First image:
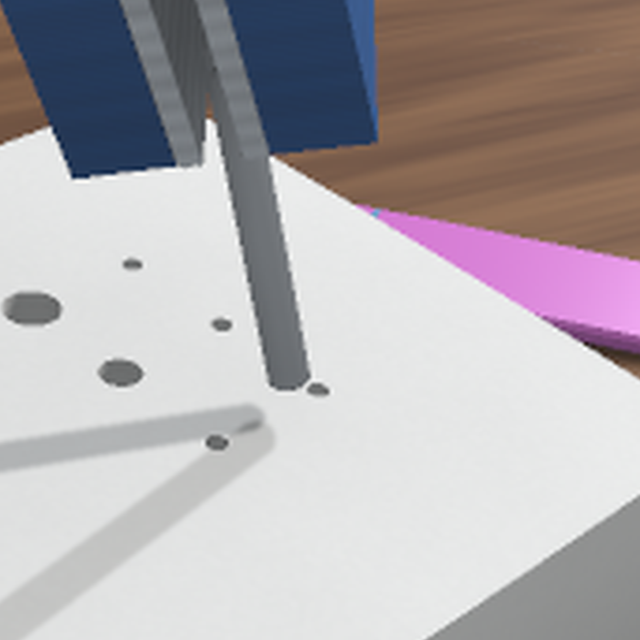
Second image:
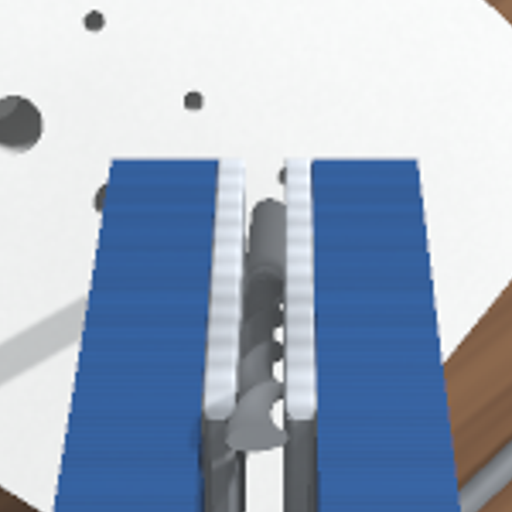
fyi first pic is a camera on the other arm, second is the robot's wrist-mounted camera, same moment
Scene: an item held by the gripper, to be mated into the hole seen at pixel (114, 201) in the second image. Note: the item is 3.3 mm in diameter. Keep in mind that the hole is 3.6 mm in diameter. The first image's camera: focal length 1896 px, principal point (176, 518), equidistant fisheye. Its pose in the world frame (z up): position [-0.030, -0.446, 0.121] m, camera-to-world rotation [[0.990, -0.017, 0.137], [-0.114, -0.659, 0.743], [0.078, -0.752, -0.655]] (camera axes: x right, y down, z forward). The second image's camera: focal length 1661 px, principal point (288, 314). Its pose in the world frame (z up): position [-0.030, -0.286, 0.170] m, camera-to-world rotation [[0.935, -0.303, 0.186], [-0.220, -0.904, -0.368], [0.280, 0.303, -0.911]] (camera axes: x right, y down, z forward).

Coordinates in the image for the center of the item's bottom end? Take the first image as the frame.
(290, 382)
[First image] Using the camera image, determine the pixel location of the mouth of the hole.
(120, 372)
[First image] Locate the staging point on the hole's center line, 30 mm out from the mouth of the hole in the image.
(146, 33)
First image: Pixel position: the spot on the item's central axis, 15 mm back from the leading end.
(256, 211)
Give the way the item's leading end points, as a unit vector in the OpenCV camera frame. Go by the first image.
[0.19, 0.80, 0.57]
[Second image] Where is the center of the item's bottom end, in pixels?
(269, 216)
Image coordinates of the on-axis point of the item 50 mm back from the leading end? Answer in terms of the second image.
(260, 382)
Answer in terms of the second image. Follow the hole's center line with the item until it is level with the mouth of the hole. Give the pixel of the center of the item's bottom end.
(262, 209)
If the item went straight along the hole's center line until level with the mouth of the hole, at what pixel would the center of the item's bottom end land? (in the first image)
(286, 407)
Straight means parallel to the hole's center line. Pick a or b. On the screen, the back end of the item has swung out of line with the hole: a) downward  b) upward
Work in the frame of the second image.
b
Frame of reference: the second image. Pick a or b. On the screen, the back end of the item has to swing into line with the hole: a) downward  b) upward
a
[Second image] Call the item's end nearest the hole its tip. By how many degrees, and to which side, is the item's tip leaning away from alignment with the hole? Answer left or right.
16 degrees, right
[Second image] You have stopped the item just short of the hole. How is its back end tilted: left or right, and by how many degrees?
Left, 16°
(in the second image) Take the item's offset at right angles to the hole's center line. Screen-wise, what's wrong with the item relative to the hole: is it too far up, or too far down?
It's too far down on the screen.
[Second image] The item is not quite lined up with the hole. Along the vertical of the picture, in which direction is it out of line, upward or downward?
Downward
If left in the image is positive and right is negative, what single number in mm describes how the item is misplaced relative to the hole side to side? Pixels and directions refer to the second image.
-13 mm
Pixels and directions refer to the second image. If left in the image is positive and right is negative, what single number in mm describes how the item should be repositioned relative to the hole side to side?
+13 mm
